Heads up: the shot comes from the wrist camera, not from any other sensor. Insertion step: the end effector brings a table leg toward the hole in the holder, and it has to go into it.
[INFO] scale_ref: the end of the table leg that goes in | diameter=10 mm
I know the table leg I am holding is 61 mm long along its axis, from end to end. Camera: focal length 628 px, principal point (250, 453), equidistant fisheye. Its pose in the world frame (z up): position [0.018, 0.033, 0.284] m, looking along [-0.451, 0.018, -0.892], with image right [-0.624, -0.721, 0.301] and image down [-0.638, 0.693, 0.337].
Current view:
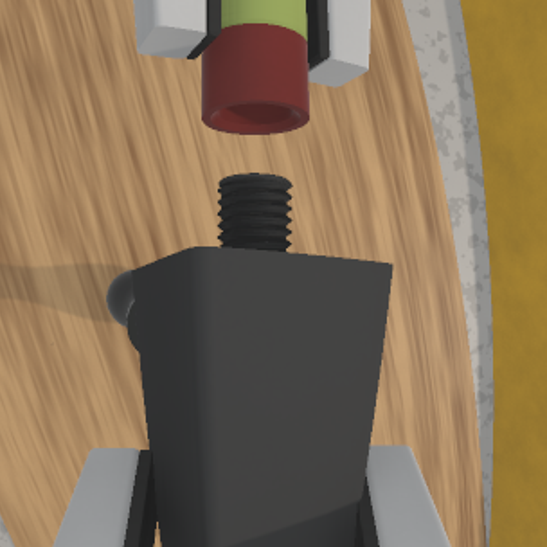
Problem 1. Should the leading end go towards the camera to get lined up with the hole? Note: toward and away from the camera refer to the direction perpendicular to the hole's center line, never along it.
no
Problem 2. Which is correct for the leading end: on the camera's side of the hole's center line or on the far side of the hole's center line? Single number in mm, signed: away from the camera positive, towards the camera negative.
-8.3
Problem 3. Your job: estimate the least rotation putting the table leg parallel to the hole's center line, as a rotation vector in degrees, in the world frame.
[0, 0, 1]
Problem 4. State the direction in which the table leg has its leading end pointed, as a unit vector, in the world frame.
[0.70, -0.69, -0.17]
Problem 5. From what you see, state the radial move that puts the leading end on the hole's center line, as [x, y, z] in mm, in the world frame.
[-2.9, -1.1, -7.7]
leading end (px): (255, 181)
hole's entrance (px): (255, 119)
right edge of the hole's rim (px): (293, 119)
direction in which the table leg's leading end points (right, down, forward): [0.01, -0.98, -0.18]
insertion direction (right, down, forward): [-0.01, -0.98, -0.19]
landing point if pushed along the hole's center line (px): (254, 99)
